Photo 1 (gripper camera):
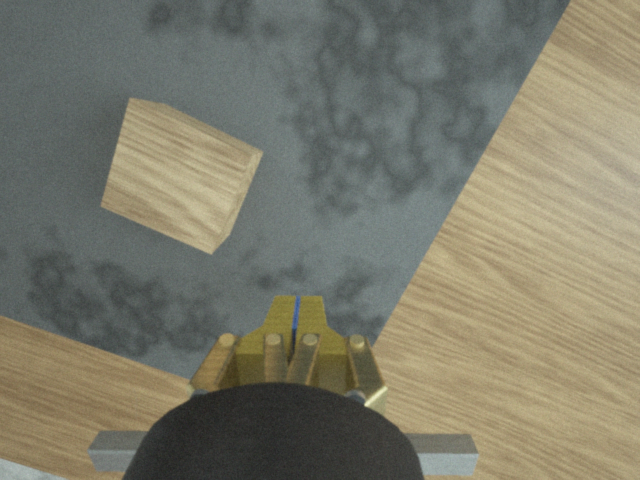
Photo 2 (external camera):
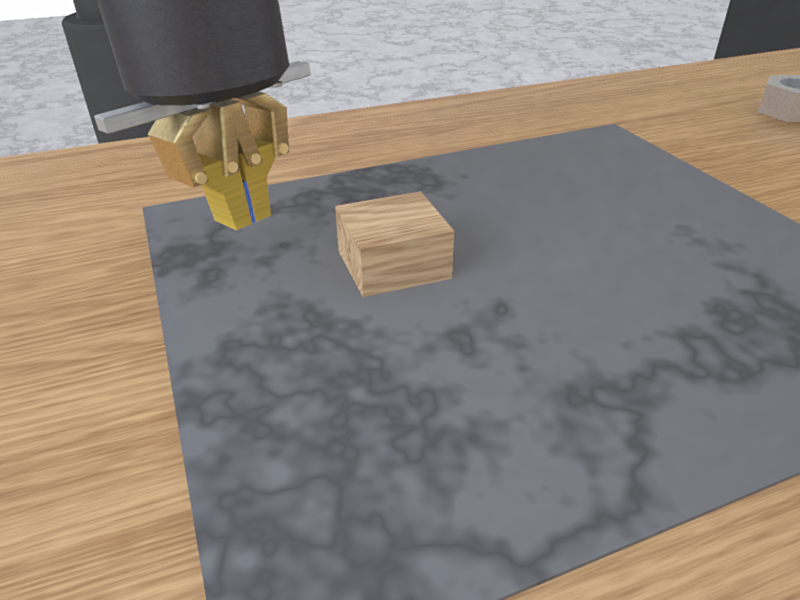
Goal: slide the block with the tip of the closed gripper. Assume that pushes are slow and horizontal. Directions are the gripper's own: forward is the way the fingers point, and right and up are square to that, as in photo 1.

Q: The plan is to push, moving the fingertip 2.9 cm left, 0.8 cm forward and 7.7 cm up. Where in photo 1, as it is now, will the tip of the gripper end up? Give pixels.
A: (210, 116)

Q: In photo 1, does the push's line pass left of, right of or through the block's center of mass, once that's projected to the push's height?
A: Right of it

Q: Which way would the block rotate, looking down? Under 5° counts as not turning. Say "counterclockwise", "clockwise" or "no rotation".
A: counterclockwise

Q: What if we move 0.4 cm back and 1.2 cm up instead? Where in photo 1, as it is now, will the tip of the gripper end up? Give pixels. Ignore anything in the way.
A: (297, 297)

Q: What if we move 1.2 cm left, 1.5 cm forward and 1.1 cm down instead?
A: (277, 313)

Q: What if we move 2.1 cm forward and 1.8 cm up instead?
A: (301, 254)
